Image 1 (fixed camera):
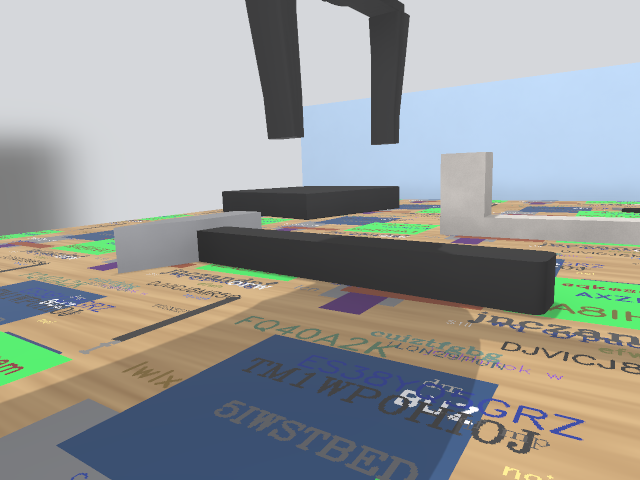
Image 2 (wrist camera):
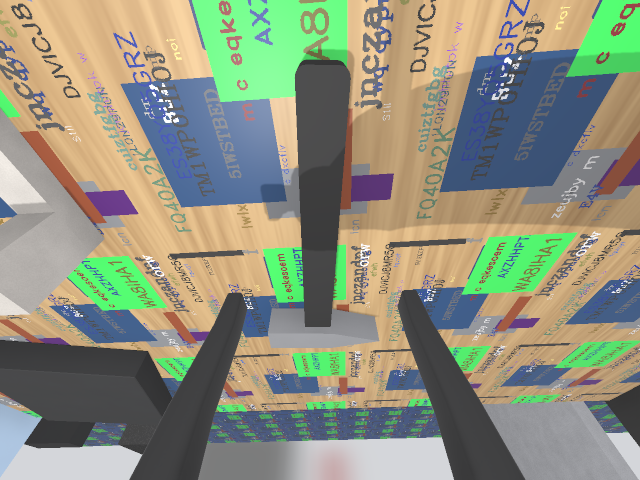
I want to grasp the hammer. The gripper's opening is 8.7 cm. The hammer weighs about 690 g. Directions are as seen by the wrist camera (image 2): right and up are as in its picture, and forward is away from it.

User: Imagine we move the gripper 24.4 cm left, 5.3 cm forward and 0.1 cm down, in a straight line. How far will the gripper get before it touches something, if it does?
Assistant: About 13.0 cm

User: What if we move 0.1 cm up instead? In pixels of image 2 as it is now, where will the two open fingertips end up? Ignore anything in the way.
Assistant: [245, 300] and [399, 297]
